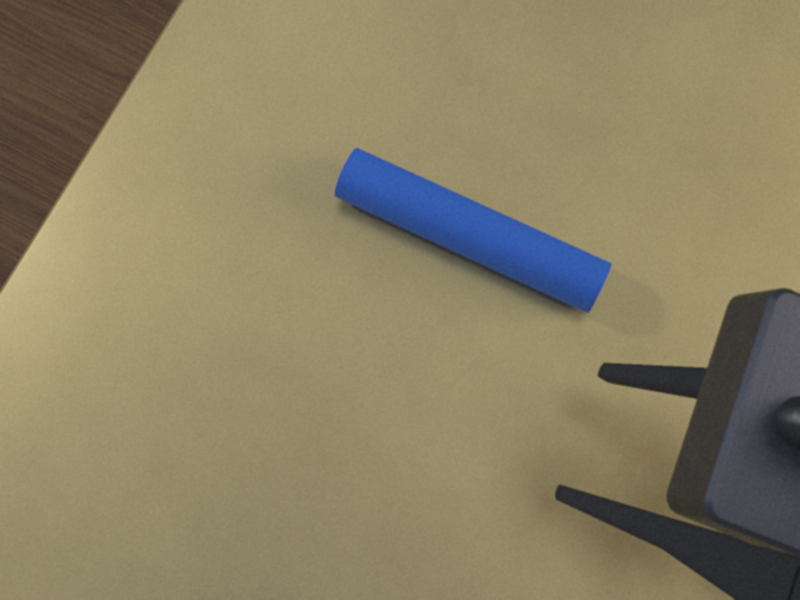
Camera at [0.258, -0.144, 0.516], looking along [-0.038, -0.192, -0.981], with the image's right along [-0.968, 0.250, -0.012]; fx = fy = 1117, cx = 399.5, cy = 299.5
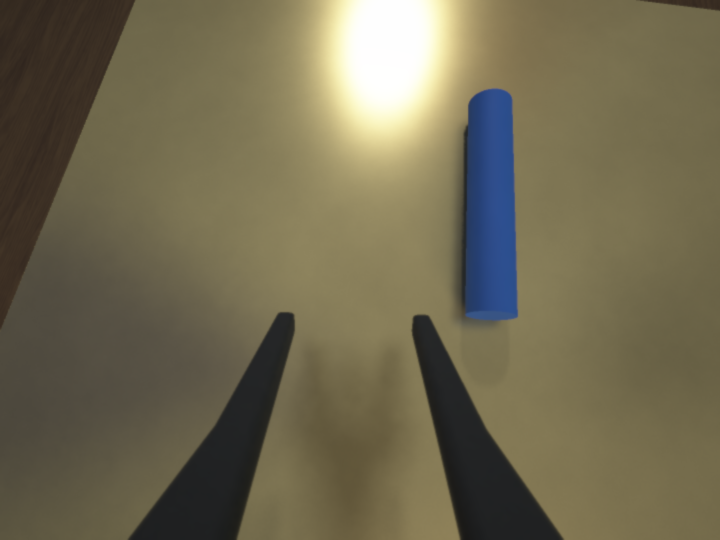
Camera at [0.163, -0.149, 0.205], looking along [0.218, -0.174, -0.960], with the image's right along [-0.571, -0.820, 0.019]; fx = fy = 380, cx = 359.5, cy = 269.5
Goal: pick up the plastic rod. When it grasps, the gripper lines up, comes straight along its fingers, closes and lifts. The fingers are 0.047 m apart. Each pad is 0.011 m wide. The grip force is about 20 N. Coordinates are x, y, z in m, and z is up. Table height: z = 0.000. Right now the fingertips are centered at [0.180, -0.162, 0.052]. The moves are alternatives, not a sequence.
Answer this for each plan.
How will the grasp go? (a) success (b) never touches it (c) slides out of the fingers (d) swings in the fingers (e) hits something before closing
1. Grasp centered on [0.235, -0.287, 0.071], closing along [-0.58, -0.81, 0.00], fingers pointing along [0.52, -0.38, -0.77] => b
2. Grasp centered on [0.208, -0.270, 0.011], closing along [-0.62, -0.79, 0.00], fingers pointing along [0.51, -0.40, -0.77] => a
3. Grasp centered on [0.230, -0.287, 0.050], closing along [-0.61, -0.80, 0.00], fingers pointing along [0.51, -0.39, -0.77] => b
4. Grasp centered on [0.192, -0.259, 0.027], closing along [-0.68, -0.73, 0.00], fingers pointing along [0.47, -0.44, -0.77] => c
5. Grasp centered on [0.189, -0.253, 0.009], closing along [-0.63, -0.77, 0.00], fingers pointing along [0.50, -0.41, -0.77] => a
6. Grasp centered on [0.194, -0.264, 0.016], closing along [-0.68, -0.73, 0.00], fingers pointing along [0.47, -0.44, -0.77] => a
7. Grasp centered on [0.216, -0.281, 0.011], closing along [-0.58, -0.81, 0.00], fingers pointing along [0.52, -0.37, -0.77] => a
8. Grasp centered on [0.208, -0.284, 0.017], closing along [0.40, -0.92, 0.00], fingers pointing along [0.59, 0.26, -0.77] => e
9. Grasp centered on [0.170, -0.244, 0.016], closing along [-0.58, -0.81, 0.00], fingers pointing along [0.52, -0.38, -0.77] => a
